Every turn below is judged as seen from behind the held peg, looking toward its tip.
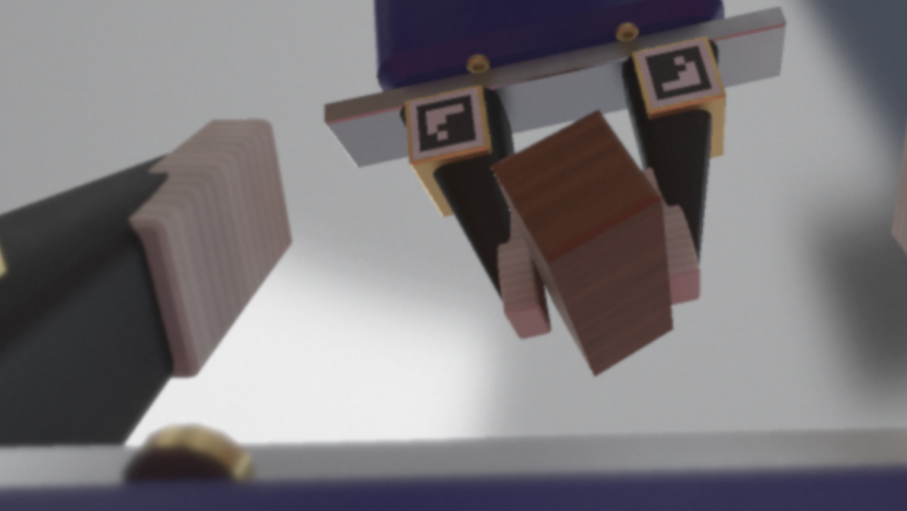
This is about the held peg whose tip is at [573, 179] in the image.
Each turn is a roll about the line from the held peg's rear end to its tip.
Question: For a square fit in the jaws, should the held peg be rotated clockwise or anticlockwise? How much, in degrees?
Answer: anticlockwise, 19 deg

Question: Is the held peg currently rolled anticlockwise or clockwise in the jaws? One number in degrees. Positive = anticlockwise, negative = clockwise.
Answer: -19

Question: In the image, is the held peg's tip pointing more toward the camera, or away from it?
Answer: toward
